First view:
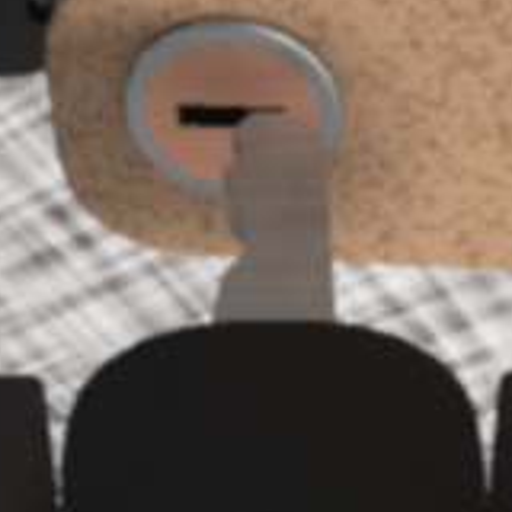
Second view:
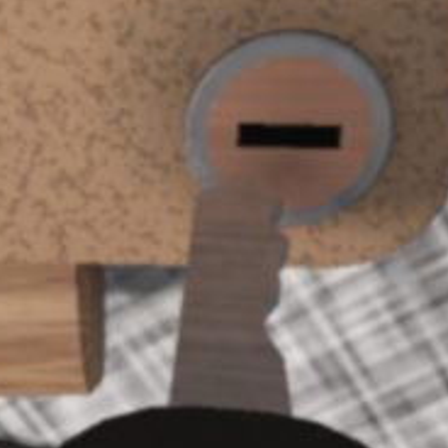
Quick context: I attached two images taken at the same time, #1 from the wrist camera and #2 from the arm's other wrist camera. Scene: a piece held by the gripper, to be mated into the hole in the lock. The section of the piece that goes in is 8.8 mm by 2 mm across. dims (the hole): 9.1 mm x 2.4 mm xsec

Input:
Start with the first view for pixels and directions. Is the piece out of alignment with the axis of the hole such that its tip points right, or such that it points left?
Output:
left

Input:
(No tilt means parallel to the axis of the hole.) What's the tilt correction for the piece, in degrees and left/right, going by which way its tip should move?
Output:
4.1° right

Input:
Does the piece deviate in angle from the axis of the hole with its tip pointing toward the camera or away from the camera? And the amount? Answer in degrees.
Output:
away, 8.7°

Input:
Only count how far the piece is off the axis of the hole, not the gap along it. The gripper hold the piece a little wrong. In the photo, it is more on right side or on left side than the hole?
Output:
Right side

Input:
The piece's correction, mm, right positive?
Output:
-3 mm

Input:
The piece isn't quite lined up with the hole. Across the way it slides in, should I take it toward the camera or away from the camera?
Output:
away

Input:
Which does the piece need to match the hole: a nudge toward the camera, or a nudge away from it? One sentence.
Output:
It needs a nudge away from the camera.
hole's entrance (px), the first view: x=231, y=116
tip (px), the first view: x=268, y=123
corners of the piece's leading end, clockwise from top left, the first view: x=252, y=112, x=285, y=112, x=285, y=133, x=252, y=134
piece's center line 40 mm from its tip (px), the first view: x=272, y=457
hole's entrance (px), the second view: x=289, y=135
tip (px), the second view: x=249, y=186
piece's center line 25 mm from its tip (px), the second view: x=233, y=392
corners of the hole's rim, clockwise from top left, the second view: x=237, y=122, x=342, y=124, x=340, y=149, x=236, y=147
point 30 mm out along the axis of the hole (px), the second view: x=328, y=327
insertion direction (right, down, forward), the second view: [0.00, -0.50, 0.87]
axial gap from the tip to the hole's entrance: 4 mm
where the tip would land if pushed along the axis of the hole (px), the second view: x=246, y=164
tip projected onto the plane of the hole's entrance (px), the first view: x=273, y=91
